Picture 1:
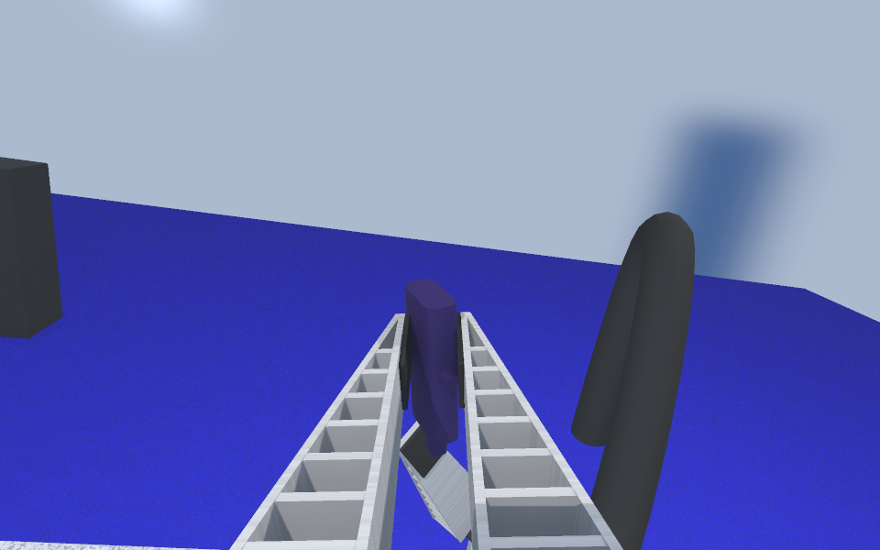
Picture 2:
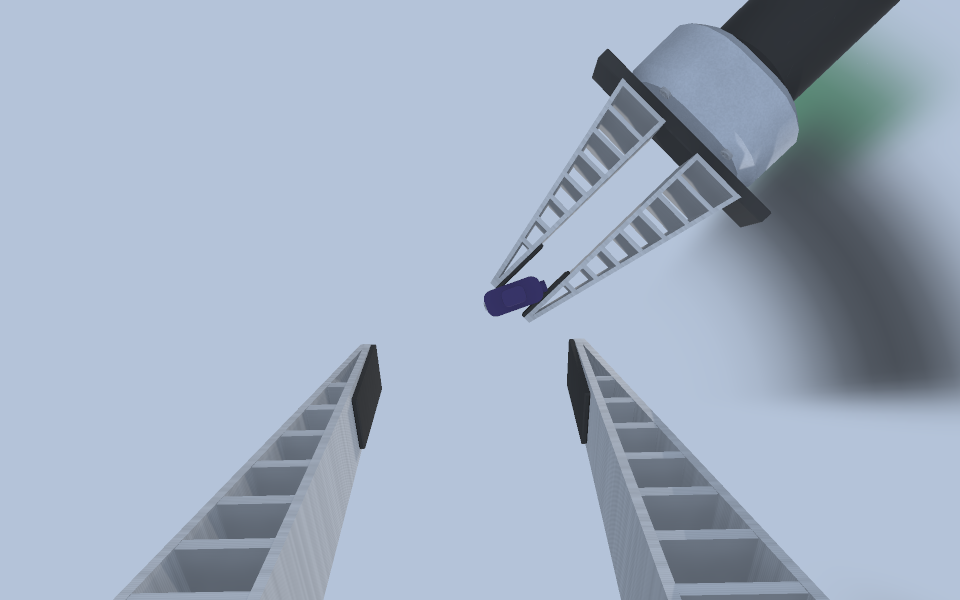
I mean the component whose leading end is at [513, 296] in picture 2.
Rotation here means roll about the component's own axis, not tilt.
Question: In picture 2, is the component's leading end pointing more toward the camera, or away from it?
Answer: toward
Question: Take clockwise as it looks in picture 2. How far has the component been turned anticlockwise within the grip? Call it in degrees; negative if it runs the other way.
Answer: -24
